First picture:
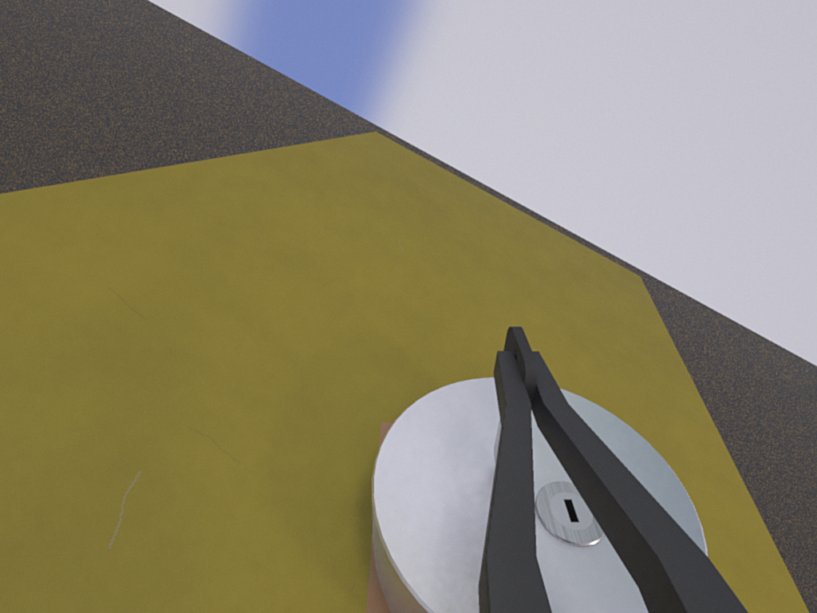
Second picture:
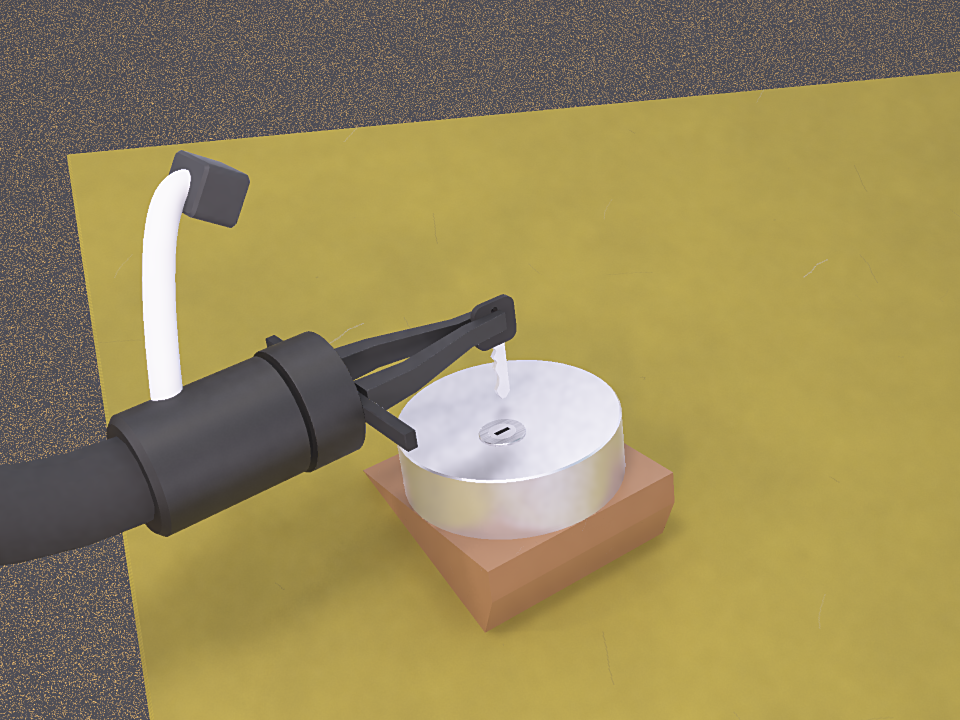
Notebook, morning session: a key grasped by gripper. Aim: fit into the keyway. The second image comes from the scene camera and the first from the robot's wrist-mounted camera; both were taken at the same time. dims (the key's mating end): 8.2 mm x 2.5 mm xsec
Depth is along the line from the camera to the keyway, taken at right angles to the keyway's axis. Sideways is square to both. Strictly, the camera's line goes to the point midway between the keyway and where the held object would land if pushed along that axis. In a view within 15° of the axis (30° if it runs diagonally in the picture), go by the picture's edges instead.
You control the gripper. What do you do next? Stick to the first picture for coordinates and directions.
Move the key 0.0284 m right and 0.0055 m towards the camera. Then guide it straight in.
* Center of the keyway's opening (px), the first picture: [571, 510]
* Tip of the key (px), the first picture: [497, 461]
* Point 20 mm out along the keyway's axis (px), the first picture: [585, 474]
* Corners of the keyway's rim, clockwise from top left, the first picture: [563, 499], [571, 499], [579, 522], [570, 522]
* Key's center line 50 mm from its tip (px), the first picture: [519, 360]
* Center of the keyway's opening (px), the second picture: [502, 431]
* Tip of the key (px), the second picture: [502, 397]
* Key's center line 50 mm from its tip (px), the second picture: [492, 312]
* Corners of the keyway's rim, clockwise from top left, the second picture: [493, 433], [507, 426], [510, 429], [496, 435]
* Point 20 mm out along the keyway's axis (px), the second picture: [498, 397]
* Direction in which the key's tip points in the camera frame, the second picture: [0.11, 0.87, 0.48]
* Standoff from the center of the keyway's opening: 0.0027 m
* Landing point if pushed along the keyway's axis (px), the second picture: [503, 401]
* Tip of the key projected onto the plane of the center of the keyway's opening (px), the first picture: [497, 466]
